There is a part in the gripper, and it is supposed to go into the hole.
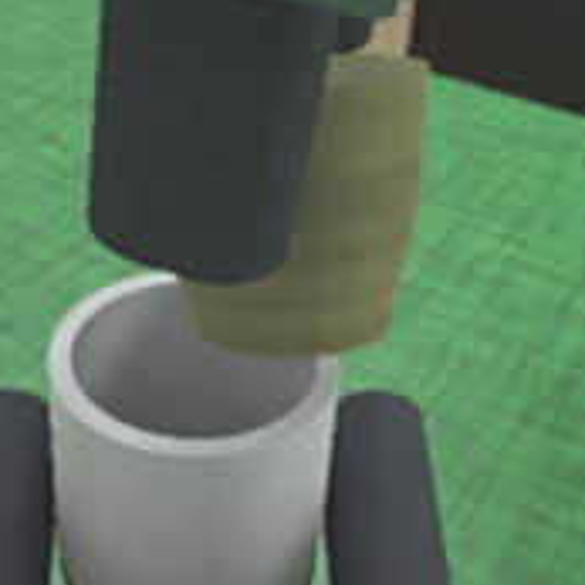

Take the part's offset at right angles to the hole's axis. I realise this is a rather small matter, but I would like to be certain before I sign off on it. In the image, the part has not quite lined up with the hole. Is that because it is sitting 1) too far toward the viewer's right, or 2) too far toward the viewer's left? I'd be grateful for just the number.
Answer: 1
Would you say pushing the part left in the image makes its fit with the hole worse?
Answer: No
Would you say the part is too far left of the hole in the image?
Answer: No
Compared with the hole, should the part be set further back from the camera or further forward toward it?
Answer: Further back
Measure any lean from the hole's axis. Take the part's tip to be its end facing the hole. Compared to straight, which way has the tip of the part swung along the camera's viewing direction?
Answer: Toward the camera
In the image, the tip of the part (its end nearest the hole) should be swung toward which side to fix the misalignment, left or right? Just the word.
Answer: left
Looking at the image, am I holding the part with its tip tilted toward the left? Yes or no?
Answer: No
